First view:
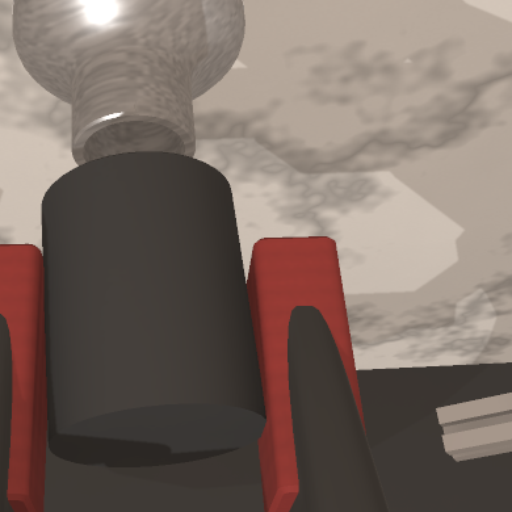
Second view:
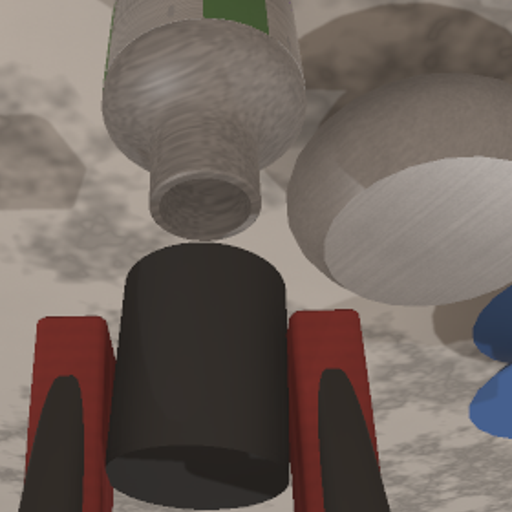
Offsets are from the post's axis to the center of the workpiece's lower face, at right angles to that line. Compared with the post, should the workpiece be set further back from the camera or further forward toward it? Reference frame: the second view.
Further forward
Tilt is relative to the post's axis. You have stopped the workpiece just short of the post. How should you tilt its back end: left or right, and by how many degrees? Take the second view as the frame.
Right, 3°
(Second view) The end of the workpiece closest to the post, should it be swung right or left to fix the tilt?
It should be swung left.
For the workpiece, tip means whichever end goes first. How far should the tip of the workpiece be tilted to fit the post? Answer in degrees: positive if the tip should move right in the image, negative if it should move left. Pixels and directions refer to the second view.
-3°
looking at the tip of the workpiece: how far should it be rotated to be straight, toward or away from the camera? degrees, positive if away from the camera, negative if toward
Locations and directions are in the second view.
-2°
